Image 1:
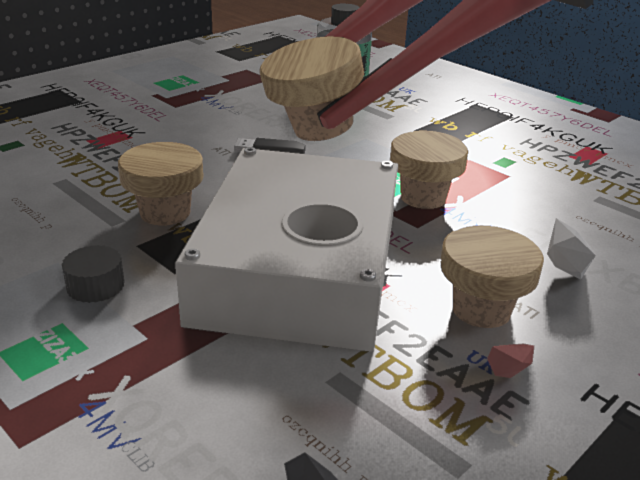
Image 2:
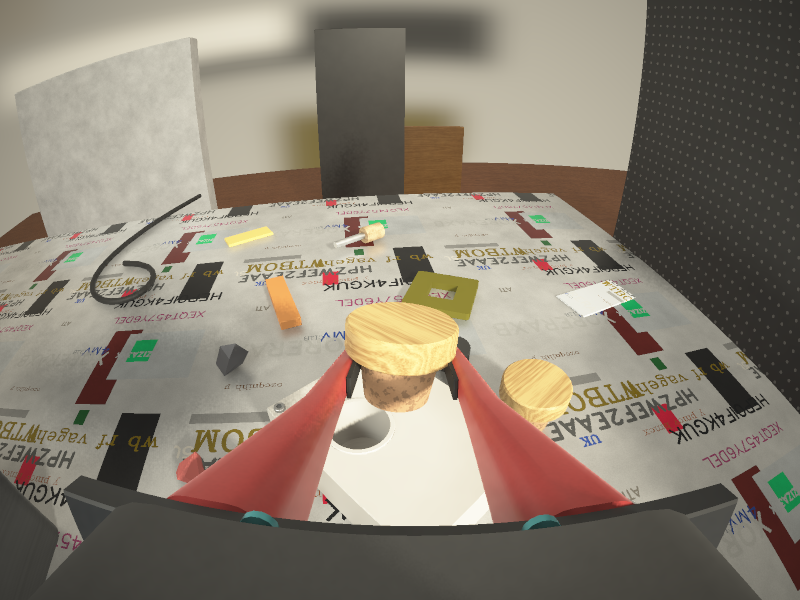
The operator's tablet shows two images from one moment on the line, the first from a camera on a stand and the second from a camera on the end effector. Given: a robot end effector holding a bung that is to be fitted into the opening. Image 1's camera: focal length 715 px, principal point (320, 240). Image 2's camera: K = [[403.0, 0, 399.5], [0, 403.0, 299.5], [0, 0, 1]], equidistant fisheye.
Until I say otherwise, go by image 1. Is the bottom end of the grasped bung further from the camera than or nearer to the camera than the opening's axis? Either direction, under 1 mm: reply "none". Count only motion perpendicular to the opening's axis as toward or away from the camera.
further

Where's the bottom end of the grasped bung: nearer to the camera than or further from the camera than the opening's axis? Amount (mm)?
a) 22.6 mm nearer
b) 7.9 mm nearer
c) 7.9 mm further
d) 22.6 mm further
d

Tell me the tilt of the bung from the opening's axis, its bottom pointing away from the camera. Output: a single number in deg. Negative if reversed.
5

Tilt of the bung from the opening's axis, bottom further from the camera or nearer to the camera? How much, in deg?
5° further

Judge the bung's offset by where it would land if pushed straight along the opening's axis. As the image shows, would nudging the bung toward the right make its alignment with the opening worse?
No

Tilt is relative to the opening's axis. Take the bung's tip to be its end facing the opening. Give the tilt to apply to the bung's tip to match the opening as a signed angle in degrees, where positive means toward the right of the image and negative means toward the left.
-13°
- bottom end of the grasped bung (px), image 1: (324, 125)
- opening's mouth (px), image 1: (322, 221)
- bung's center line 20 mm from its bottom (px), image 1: (314, 84)
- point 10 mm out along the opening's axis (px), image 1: (323, 202)
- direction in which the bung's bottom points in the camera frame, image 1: [0.20, 0.78, 0.59]
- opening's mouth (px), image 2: (358, 424)
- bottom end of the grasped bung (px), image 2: (396, 393)
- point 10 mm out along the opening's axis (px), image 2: (357, 411)
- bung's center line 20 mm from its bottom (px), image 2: (400, 350)
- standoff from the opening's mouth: 35.9 mm
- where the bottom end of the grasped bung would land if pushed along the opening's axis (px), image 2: (396, 445)
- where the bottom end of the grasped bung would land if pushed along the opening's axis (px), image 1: (321, 196)
